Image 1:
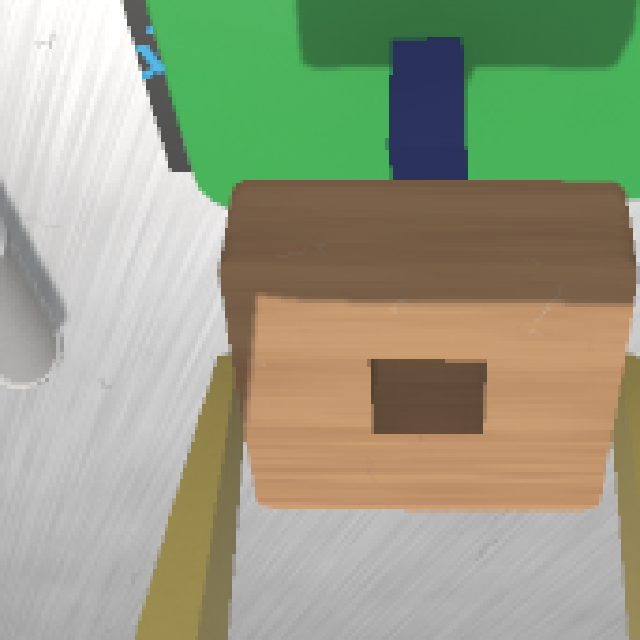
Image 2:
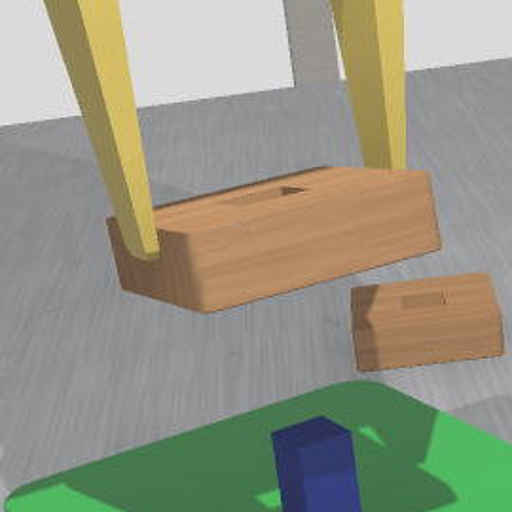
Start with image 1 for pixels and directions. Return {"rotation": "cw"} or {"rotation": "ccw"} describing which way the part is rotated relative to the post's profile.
{"rotation": "cw"}

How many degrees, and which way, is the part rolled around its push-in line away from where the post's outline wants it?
3° clockwise.

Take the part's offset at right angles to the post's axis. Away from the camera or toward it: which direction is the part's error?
Toward the camera.

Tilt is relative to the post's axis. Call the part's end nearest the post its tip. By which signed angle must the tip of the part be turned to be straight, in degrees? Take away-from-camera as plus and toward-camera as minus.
-7°

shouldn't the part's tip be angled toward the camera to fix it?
yes
